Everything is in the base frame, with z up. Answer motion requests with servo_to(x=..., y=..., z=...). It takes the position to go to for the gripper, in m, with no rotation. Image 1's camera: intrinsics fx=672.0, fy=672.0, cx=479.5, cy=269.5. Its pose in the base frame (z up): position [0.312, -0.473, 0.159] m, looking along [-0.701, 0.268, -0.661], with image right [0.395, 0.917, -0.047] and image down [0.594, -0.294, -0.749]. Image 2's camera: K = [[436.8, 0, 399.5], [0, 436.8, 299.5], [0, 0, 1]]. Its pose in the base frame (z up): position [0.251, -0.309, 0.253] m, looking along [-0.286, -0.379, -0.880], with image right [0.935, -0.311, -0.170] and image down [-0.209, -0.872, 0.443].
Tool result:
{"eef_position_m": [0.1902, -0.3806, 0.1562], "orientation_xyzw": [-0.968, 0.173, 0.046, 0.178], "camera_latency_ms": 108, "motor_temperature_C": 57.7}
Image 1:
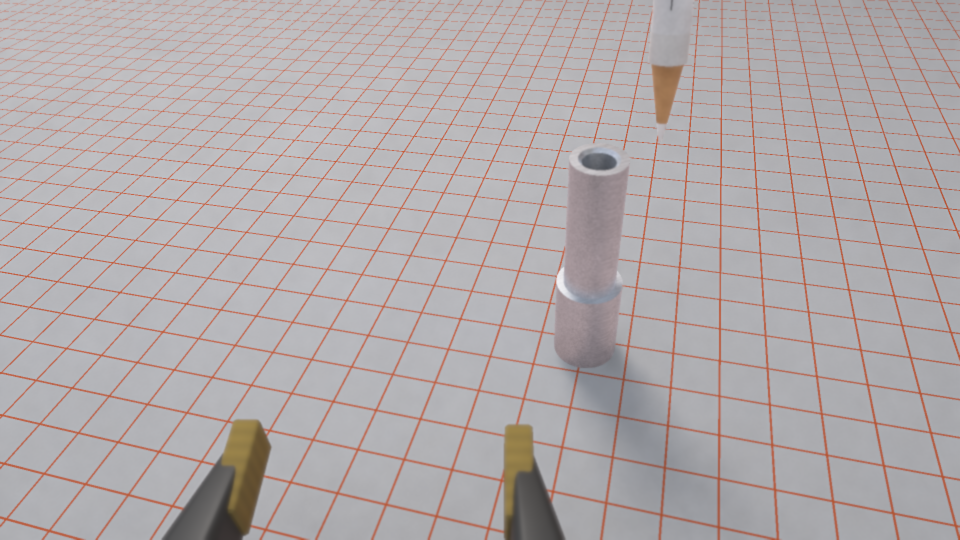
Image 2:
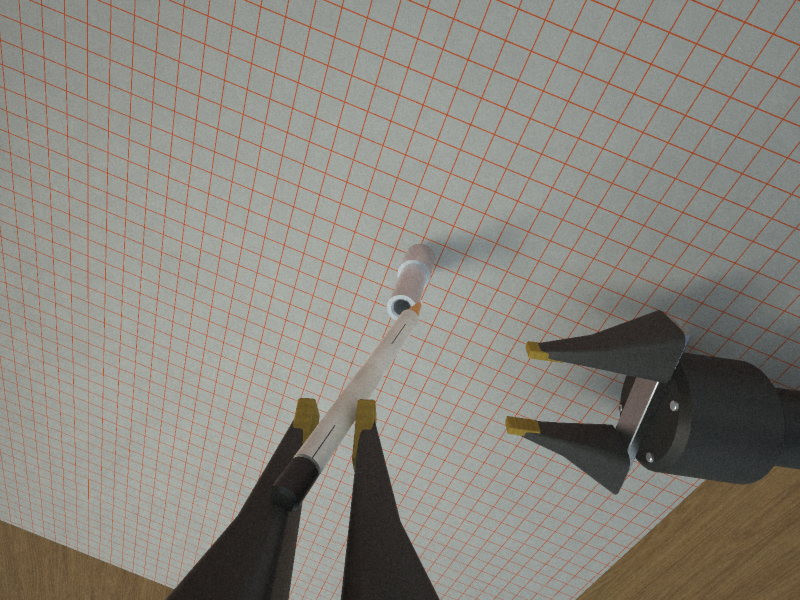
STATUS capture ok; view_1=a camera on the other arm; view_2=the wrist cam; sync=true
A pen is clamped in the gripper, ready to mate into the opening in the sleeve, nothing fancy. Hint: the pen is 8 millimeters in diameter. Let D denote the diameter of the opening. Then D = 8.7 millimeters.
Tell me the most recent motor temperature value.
57.7 C

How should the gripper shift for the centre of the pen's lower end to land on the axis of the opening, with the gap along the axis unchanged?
servo_to(x=0.1764, y=-0.3873, z=0.1562)
